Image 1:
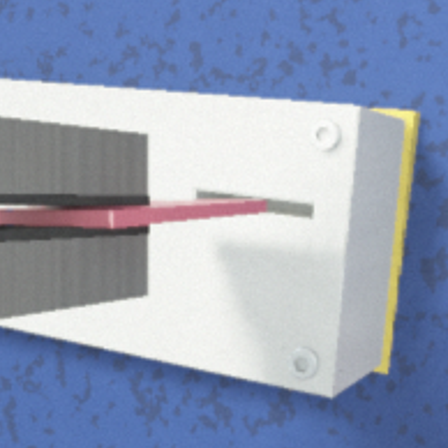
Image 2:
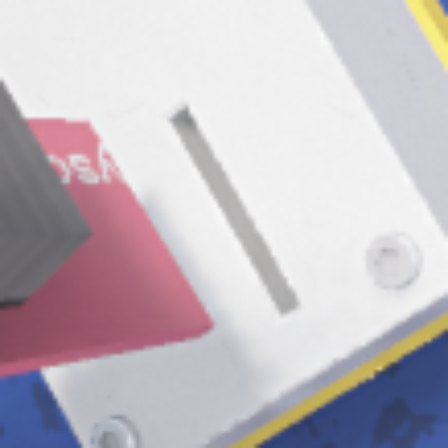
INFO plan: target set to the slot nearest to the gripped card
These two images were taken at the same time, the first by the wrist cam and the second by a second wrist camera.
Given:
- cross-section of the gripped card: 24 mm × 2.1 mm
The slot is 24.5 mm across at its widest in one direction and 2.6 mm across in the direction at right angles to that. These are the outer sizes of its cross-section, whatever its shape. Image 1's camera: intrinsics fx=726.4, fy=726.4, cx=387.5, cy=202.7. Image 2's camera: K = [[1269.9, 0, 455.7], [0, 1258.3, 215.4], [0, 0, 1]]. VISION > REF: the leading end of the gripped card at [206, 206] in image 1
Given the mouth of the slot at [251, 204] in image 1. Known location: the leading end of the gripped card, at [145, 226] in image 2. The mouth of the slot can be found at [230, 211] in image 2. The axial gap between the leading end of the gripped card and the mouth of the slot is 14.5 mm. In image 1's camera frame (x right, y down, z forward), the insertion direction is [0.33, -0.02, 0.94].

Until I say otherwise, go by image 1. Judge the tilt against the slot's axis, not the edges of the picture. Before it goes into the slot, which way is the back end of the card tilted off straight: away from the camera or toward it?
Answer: The back end is tilted 6° away from the camera.

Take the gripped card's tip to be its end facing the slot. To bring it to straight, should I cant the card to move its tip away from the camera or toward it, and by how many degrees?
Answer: Tip away from the camera, 6°

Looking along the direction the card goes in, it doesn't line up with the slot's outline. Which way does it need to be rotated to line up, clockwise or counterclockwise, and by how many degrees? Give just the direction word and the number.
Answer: clockwise 6

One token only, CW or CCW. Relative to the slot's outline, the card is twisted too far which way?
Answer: CCW

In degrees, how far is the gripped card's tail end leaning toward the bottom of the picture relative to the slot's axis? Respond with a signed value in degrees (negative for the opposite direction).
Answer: 1

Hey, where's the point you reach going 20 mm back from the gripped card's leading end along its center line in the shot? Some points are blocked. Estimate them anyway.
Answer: [112, 212]

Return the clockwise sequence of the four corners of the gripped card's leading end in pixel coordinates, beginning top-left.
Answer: [149, 199], [267, 199], [267, 213], [149, 211]

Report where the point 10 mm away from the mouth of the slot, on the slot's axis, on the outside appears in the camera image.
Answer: [221, 205]

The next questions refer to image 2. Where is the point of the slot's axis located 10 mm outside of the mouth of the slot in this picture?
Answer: [174, 222]

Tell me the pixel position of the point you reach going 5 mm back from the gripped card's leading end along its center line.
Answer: [107, 229]

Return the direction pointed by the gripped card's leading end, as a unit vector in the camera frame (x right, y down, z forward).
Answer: [0.46, -0.04, 0.89]

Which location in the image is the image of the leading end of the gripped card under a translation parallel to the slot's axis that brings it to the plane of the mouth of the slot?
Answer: [230, 211]

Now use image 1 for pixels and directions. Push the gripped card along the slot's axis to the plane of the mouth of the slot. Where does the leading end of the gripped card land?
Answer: [251, 204]
